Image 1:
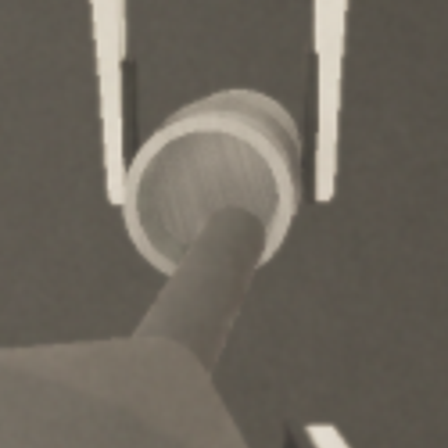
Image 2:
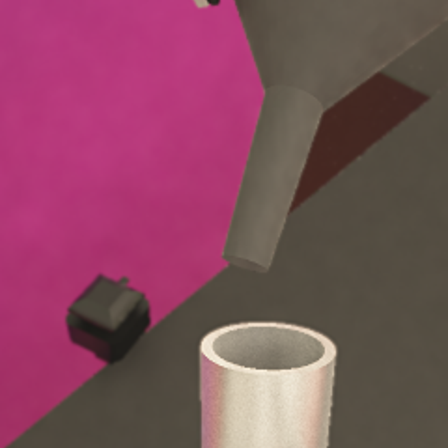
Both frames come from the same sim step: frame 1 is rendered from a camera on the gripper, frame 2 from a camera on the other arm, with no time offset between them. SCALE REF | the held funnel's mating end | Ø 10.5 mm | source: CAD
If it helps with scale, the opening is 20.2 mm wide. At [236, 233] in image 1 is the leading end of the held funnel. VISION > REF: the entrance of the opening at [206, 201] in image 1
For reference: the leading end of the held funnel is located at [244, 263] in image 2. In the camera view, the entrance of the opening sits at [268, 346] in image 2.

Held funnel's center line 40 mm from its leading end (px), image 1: [132, 430]
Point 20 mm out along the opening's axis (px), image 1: [197, 216]
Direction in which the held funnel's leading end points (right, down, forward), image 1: [0.41, -0.59, 0.69]
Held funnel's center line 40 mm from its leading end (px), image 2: [311, 43]
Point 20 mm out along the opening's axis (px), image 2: [273, 234]
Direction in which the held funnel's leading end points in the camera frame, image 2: [-0.29, 0.96, -0.01]
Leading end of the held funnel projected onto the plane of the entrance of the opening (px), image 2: [242, 339]
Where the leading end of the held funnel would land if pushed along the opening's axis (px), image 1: [240, 221]
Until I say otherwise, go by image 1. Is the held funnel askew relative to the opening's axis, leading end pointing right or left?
Right
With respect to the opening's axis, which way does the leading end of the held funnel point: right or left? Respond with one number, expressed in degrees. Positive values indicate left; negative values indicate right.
-14
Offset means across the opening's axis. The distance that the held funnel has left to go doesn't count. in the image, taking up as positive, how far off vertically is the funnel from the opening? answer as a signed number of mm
-2.8 mm
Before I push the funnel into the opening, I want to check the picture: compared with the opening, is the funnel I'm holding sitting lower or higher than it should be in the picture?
lower
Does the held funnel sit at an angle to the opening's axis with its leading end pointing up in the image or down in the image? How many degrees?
Up, 27°
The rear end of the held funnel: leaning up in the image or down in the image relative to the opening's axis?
Down
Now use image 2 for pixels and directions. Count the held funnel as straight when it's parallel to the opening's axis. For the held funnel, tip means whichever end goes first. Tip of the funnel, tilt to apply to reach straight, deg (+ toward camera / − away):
-28°
